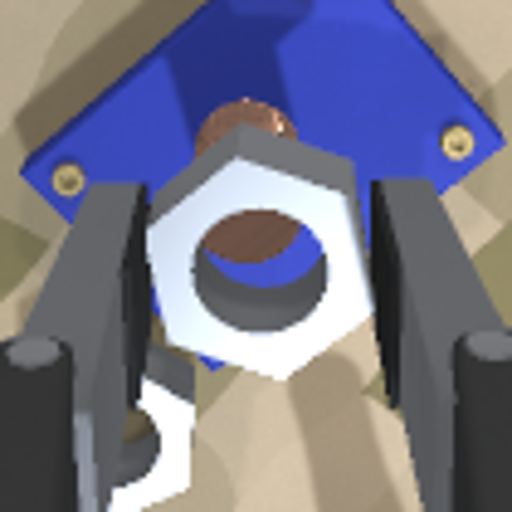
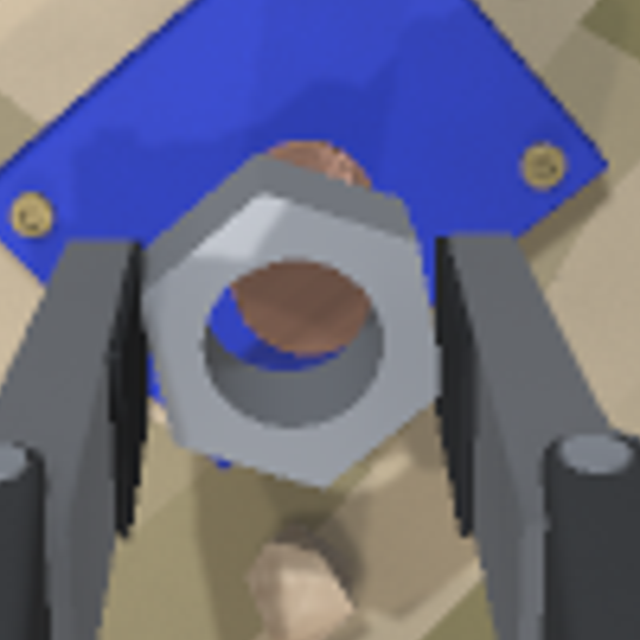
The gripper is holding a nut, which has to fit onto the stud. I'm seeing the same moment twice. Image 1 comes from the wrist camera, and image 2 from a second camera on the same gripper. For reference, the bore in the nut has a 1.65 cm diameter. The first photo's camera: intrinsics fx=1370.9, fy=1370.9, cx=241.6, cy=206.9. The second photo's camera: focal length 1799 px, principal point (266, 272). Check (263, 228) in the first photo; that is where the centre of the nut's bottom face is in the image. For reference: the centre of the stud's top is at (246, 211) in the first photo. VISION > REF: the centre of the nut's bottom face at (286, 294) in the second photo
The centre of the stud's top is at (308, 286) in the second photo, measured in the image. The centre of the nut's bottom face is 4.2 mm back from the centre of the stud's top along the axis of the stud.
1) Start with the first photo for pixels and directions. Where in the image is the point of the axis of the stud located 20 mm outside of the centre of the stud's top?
(245, 271)
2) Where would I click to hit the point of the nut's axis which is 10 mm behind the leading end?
(260, 260)
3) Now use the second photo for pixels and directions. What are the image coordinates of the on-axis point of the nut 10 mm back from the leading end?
(291, 331)
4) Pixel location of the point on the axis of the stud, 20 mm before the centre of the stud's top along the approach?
(312, 365)
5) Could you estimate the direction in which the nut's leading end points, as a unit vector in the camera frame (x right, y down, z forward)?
[-0.03, -0.33, 0.94]
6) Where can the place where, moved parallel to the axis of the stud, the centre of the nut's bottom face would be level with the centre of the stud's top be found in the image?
(286, 278)
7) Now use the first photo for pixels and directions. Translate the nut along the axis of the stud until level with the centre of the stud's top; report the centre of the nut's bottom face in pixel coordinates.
(263, 217)
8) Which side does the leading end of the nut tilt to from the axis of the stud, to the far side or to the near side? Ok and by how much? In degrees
Near side, 1°
